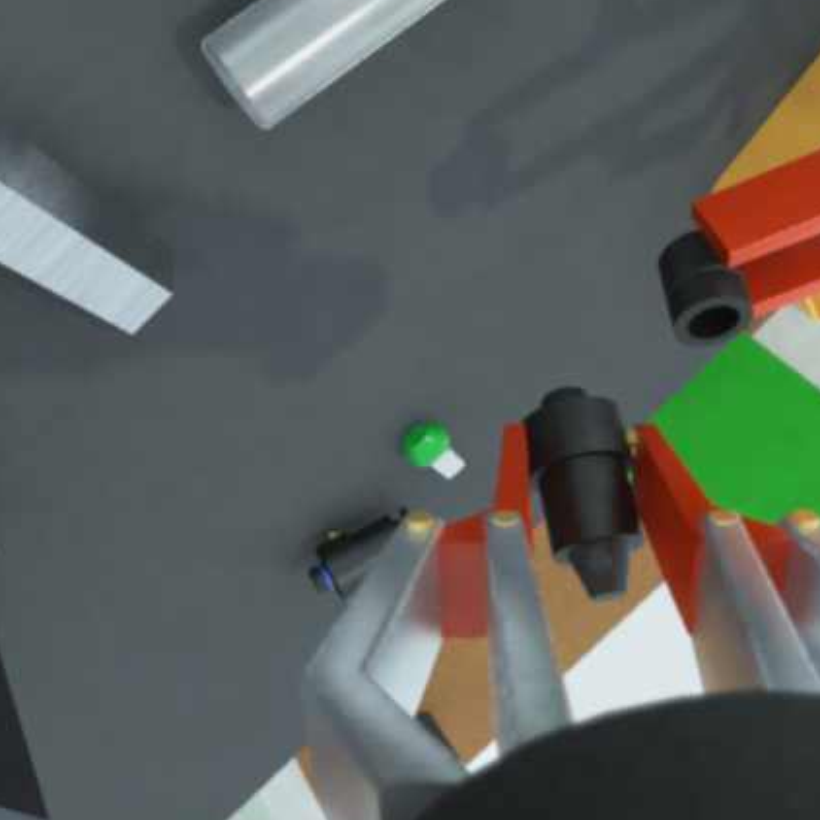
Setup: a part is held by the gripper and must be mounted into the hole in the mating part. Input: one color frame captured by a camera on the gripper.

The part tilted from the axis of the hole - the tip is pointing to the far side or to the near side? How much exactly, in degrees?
near side, 4 degrees

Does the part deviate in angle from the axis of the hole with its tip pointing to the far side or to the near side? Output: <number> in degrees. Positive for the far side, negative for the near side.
-4

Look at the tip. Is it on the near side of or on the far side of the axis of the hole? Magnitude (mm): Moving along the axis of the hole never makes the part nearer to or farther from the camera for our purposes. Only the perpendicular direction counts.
far side, 8 mm

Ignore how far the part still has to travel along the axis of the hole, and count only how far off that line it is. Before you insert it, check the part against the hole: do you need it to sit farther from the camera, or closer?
Closer

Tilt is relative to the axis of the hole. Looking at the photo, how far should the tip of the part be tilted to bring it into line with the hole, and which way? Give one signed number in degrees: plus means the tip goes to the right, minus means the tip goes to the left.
4°

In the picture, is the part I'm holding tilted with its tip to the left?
Yes

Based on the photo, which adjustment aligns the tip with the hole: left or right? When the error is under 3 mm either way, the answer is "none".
right

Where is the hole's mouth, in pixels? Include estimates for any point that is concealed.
[713, 322]

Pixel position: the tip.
[563, 398]

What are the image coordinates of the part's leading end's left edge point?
[541, 404]

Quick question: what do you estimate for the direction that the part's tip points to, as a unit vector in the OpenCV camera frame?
[-0.17, -0.90, 0.41]

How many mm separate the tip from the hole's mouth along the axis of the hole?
7 mm

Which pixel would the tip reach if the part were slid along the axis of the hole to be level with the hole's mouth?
[560, 376]

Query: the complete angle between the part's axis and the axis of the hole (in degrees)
6 degrees
